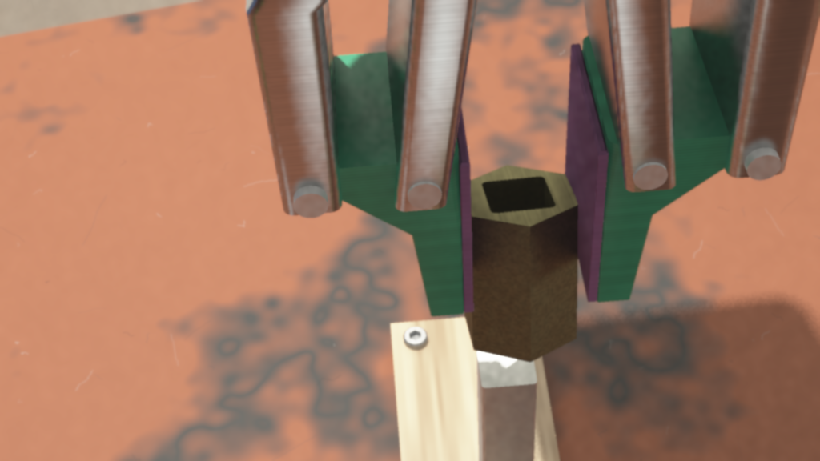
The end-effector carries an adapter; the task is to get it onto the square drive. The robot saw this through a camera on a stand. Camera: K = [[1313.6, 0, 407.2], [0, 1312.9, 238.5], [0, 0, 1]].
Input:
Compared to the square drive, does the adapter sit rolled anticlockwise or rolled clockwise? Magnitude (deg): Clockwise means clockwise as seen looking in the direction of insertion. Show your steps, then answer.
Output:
Across its lower end, its midline runs from [468, 334] to [570, 322]
Matched to the square drive, that would run from [468, 332] to [570, 324]
So it's rolled about 3° anticlockwise
Answer: Anticlockwise, 3°

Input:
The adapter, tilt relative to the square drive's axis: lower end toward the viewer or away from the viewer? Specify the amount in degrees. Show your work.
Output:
If it were straight, the adapter would be seen about 38° from end-on
It's seen about 54° from end-on
Its rear end leans 54 - 38 = 16° away from the viewer, so its lower end points toward the viewer
Answer: Toward, 16°

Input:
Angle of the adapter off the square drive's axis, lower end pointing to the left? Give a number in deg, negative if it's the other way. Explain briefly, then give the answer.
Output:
Lower end at [519, 328]
20 mm back along its center line: [518, 223]
If it were straight, that would be at [521, 246]
The difference has a component of 3.3 px to the left
At about 6.56 px/mm, that's 3.3 / 6.56 = 0.5 mm
Its rear end leans asin(0.5 / 20) = 1° that way, so its lower end points to the right
Answer: -1

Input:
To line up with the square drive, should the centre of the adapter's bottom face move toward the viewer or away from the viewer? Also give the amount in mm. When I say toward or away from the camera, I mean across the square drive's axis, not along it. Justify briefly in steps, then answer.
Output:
Lower end at [519, 328], square drive at [506, 363]
Gap along the axis ≈ 14.2 mm
Pushed straight on, it lands at [518, 380]
Its miss has a component of 16.4 px toward the viewer
Scale that way ≈ 4.71 px/mm
Offset = 16.4 / 4.71 = 3.5 mm
Answer: Away, 3.5 mm

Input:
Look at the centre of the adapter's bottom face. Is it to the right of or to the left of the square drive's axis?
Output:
Right

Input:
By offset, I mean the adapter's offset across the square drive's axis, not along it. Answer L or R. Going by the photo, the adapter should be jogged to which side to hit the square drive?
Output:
L
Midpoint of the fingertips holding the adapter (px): [520, 250]
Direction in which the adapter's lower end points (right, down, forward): [0.05, 0.85, 0.52]
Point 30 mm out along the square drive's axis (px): [507, 247]
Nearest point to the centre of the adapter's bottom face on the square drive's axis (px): [507, 311]
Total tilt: 16°
